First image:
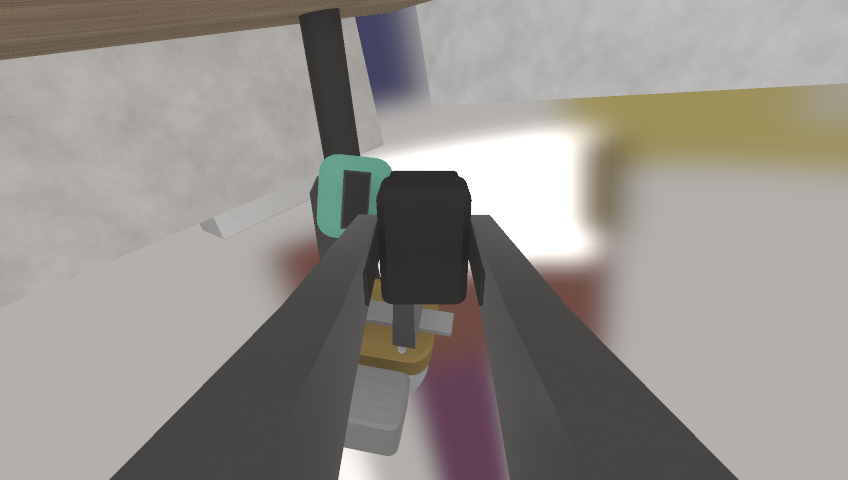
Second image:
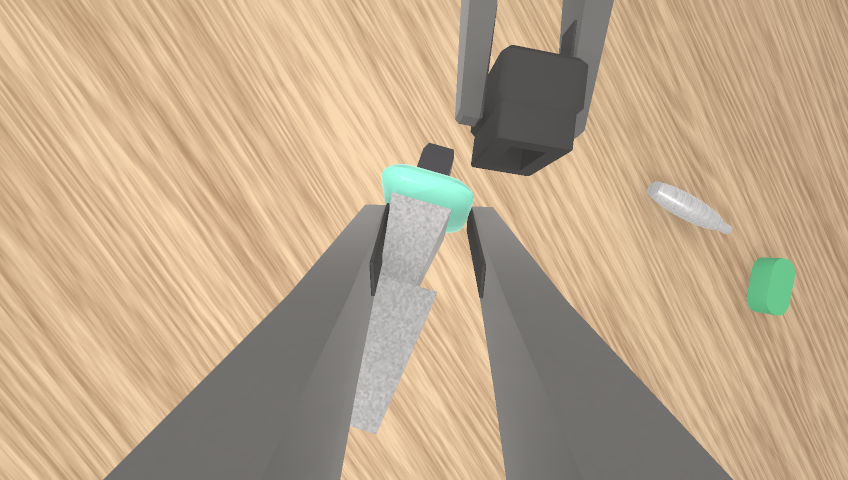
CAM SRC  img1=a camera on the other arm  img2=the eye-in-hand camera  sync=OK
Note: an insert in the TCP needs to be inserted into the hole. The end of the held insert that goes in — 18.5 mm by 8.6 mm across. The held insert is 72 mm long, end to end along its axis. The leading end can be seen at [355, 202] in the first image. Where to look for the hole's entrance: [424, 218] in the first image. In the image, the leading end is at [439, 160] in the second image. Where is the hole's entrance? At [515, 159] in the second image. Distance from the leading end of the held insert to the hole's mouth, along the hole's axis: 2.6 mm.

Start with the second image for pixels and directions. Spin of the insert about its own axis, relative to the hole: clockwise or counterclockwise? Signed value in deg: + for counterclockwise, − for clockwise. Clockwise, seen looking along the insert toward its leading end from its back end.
7
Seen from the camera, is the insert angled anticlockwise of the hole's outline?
Yes
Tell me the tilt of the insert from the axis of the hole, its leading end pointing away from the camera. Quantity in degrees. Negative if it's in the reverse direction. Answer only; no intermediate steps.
16
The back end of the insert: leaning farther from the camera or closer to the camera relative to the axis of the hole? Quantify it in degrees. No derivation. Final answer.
16 deg closer
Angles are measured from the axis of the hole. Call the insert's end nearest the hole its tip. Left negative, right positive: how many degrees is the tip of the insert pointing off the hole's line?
8°
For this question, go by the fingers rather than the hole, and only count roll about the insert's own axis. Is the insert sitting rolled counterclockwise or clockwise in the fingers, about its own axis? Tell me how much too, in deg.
2 deg clockwise
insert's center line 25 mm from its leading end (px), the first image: [354, 195]
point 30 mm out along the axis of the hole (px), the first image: [424, 188]
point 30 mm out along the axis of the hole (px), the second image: [502, 264]
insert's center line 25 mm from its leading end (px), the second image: [413, 238]
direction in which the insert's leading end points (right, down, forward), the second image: [0.29, -0.90, 0.32]
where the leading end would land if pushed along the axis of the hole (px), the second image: [440, 151]
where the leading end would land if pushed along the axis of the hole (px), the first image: [354, 204]
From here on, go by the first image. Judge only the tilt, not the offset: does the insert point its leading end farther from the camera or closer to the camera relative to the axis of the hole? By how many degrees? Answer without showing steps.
16 deg closer
